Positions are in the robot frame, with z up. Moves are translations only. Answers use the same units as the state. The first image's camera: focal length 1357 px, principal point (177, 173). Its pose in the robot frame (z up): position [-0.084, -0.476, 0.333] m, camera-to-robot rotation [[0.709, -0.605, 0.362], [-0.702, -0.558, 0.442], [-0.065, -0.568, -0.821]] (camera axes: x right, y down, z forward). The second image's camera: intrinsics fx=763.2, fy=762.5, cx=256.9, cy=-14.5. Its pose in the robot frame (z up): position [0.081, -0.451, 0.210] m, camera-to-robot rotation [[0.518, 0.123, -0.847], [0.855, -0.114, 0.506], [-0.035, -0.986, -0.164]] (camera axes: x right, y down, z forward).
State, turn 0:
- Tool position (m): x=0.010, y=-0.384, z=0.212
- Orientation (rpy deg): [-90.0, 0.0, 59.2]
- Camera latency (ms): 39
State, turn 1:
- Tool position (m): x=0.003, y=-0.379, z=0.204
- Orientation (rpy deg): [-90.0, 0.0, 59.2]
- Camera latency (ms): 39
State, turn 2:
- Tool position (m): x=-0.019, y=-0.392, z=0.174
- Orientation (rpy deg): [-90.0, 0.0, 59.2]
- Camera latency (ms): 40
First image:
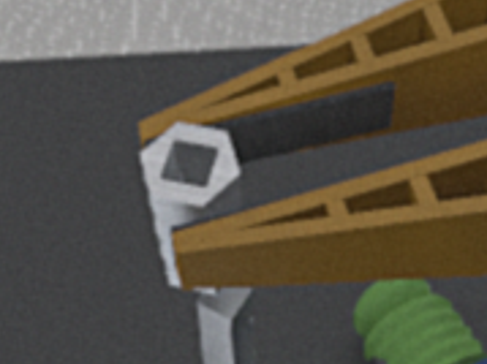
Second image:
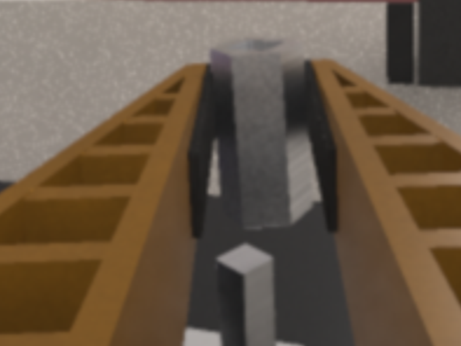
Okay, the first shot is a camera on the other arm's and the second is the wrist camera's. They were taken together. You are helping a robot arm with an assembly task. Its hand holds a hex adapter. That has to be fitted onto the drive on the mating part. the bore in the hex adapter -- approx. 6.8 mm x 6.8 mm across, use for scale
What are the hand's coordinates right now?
x=-0.019, y=-0.392, z=0.174
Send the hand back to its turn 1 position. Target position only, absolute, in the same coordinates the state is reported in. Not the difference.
x=0.003, y=-0.379, z=0.204
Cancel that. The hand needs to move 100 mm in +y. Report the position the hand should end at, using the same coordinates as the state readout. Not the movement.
x=-0.019, y=-0.292, z=0.174
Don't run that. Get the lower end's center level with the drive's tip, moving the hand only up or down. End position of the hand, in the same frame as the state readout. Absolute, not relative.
x=-0.019, y=-0.392, z=0.167
